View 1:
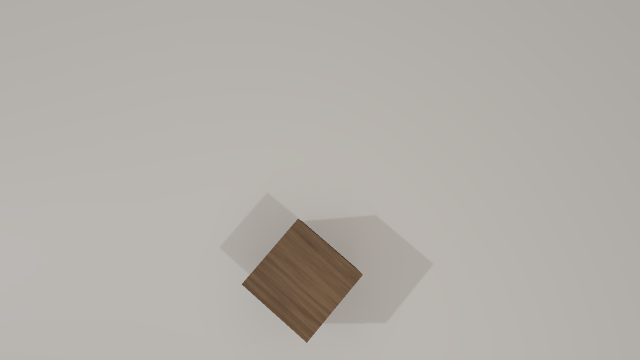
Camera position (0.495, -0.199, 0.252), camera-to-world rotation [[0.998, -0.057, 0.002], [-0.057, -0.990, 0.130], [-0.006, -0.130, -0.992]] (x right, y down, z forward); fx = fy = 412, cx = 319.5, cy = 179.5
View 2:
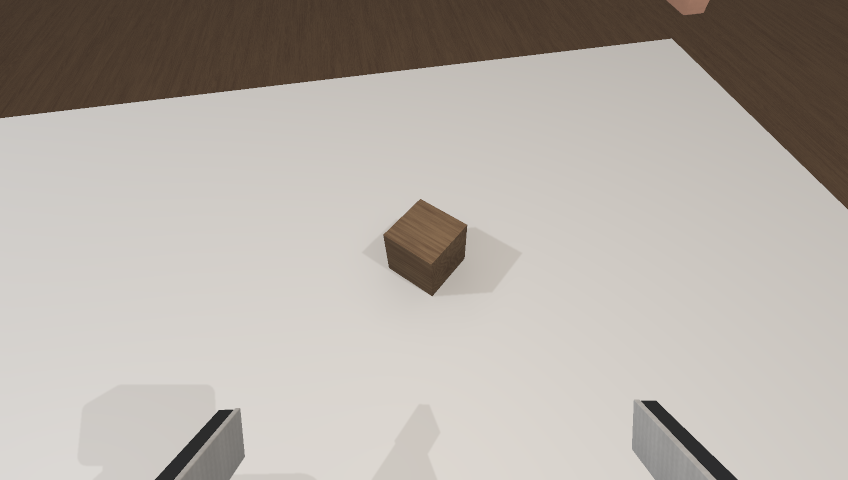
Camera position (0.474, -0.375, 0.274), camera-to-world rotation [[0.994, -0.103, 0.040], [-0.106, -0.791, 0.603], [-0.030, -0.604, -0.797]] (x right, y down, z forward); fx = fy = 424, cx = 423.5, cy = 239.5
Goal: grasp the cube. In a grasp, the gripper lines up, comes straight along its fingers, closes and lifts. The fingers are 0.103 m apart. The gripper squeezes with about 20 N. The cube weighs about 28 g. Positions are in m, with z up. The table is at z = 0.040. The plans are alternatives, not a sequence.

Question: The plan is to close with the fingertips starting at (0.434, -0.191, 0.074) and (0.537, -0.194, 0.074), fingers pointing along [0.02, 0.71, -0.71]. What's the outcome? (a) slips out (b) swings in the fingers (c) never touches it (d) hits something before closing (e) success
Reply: a

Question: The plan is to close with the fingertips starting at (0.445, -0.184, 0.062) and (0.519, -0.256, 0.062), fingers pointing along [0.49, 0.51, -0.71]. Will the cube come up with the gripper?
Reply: Yes

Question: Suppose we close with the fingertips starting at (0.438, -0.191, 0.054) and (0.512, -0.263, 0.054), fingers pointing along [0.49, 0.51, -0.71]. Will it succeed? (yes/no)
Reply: yes

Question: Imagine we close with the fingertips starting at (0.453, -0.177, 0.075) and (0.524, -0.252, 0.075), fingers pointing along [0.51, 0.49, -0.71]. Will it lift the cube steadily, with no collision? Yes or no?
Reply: Yes

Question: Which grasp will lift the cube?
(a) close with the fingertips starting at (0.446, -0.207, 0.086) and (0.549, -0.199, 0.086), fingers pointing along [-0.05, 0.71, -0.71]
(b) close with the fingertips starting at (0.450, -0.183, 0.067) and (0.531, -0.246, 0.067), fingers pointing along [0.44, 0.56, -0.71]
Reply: (b)

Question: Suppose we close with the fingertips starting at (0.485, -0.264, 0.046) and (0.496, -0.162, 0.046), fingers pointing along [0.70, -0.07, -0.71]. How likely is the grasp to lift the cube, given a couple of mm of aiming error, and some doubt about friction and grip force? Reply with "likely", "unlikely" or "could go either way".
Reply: likely

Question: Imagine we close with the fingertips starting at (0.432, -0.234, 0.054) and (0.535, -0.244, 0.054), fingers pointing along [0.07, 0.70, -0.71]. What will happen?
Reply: It slips out as the fingers close.

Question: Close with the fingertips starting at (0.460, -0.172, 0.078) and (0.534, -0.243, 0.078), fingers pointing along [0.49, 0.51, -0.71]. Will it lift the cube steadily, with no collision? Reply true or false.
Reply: true
